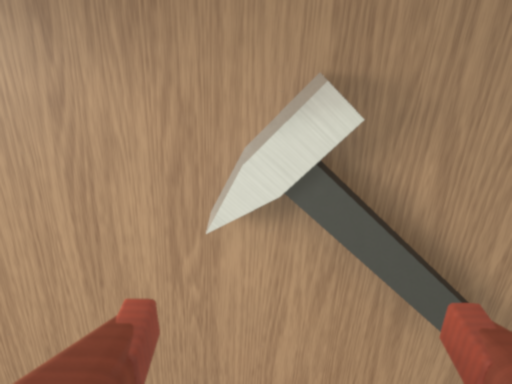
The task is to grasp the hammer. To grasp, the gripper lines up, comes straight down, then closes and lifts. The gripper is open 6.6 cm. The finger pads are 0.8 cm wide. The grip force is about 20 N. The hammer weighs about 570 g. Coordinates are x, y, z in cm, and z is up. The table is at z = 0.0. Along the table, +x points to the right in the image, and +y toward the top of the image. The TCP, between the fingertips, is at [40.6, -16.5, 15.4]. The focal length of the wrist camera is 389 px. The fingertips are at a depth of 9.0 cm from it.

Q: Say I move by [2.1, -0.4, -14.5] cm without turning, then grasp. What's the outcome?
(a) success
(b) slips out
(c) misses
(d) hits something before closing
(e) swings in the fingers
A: d
